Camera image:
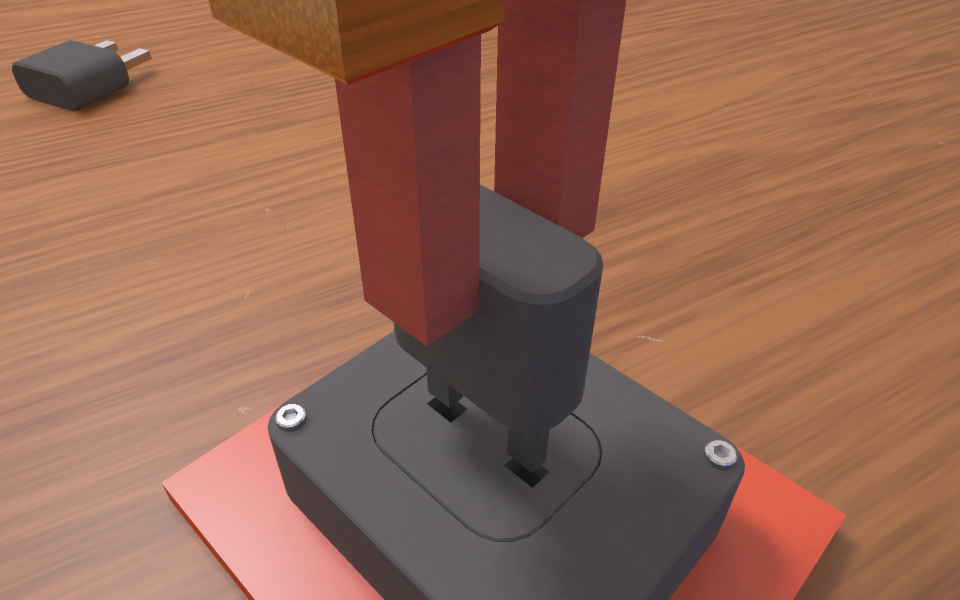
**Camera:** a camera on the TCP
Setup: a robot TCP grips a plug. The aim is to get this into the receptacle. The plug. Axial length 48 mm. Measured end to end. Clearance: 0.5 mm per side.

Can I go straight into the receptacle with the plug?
Yes. It's lined up and straight, so push it straight in.
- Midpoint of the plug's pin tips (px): x=484, y=425
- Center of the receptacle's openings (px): x=485, y=436
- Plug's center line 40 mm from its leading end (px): x=486, y=268
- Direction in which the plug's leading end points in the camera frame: [-0.01, 0.76, 0.65]
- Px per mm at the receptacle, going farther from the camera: 4.0
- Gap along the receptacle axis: 3 mm
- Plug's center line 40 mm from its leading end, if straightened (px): x=486, y=268
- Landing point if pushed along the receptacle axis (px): x=484, y=436
